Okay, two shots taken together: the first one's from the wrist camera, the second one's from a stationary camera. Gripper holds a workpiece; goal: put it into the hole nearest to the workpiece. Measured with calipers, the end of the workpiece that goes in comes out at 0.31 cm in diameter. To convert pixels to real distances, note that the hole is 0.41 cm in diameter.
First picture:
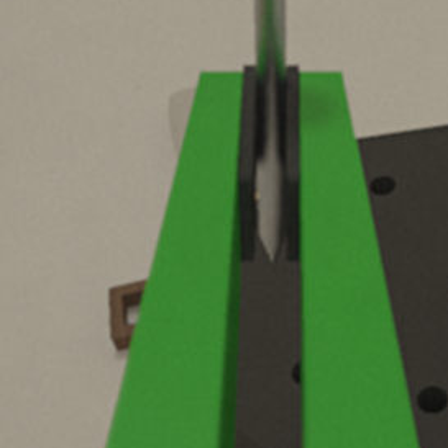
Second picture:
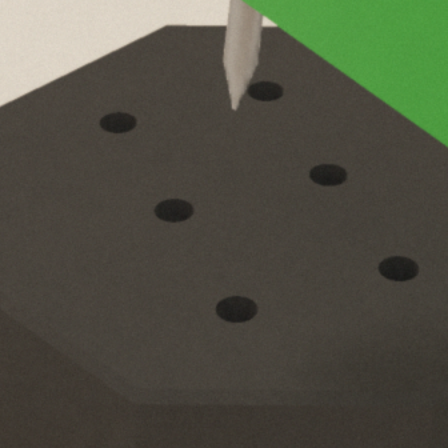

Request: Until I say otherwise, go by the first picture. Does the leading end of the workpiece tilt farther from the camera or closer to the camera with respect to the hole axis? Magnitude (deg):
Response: Closer, 1 degree
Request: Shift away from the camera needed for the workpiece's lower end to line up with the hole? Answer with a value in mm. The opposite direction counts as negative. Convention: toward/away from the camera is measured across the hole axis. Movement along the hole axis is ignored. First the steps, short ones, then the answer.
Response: The first picture: leading end at [273, 260], hole at [306, 372]
The second picture: leading end at [234, 108], hole at [236, 309]
Let g be the gap along the axis, d the offset away from the first picture's camera, and s the offset to the right in the first picture
s ≈ 0.1 mm
In the first picture it looks 13.5 mm out along the axis: 0.57 g + 0.82 d = 13.5
In the second picture it looks -0.4 mm across the axis (right is positive): -0.83 d + 0.56 s = -0.4
Solving: g = 22.9 mm, d = 0.5 mm
So: -0.5
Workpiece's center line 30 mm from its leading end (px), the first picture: [270, 53]
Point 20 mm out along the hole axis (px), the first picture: [278, 278]
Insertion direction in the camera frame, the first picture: [0.18, 0.69, 0.70]
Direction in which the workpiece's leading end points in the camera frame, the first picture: [0.00, 0.74, 0.67]
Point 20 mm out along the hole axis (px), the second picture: [238, 136]
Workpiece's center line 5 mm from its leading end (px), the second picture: [240, 58]
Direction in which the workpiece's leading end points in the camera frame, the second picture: [-0.12, 0.93, 0.35]
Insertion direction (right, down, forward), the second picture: [-0.03, 0.86, 0.50]
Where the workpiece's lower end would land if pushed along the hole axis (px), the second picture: [232, 306]
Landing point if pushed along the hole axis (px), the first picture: [306, 368]
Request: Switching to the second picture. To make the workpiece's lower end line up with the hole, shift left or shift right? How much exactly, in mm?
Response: Right, 0.4 mm
